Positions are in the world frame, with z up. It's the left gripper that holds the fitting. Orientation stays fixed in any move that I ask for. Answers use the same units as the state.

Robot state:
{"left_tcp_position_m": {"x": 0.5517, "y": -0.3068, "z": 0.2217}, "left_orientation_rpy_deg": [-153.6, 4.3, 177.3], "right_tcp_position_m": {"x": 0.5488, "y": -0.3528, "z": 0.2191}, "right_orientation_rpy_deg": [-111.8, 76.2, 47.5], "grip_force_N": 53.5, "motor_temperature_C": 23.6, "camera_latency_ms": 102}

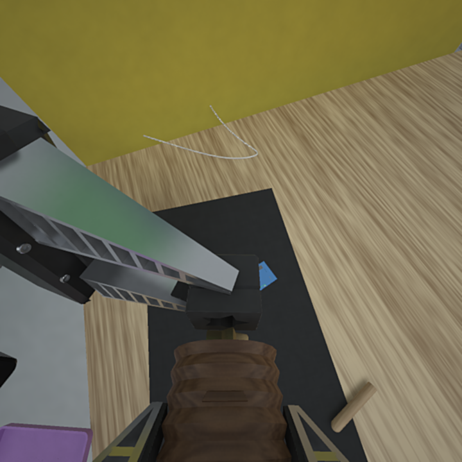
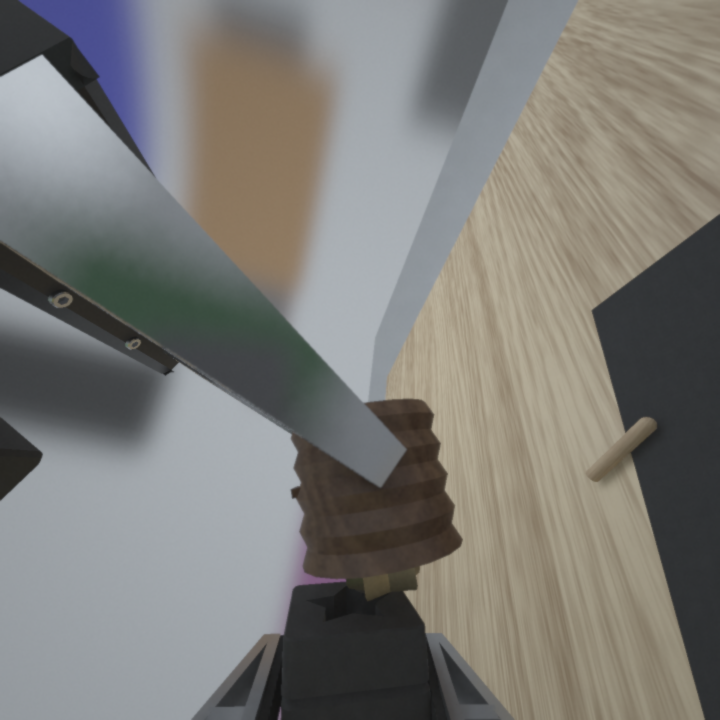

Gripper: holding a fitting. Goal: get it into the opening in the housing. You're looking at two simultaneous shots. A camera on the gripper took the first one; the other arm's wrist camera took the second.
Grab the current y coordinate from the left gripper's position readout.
-0.3068

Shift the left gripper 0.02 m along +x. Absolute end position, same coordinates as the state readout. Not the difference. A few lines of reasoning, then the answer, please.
Now at {"x": 0.5517, "y": -0.3068, "z": 0.2217}
Move by {"x": 0.0200, "y": 0.0000, "z": 0.0000}
x: 0.5517 + 0.0200 = 0.5717
y: -0.3068 + 0.0000 = -0.3068
z: 0.2217 + 0.0000 = 0.2217
Answer: {"x": 0.5717, "y": -0.3068, "z": 0.2217}
